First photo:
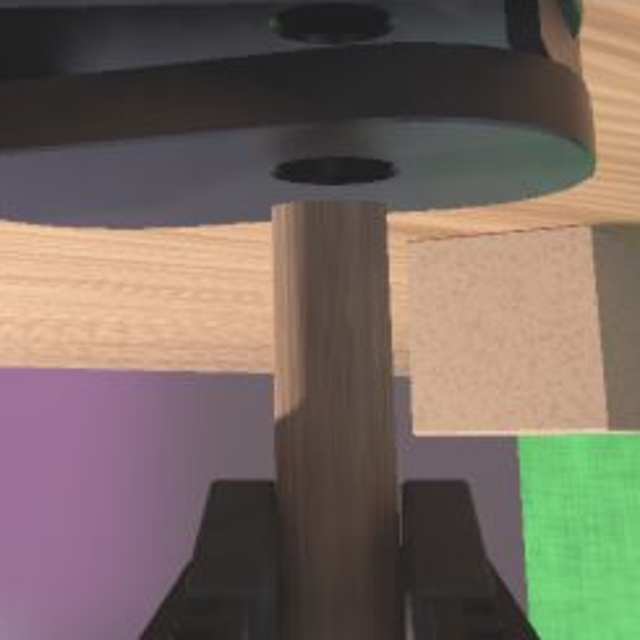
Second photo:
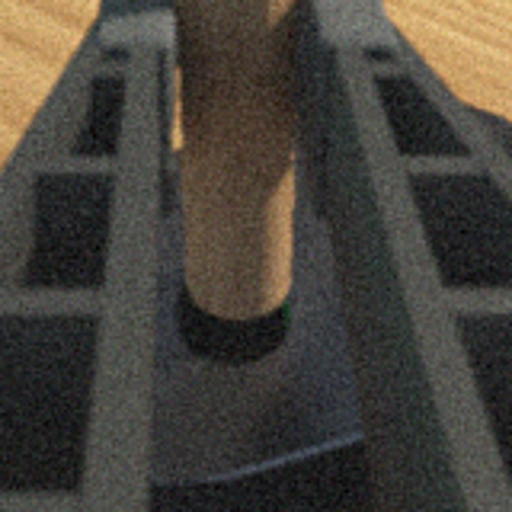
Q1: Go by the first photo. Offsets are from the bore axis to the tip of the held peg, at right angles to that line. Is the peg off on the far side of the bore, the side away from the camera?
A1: Yes

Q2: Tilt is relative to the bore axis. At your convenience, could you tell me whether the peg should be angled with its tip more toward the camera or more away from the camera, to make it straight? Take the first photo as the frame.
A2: Away

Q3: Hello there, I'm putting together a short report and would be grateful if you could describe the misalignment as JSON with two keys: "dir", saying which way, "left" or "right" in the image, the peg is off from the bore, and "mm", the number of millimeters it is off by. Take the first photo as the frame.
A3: {"dir": "left", "mm": 0.7}

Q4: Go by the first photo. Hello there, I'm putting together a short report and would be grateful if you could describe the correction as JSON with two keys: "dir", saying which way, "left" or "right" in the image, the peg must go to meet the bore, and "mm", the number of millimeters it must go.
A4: {"dir": "right", "mm": 0.7}
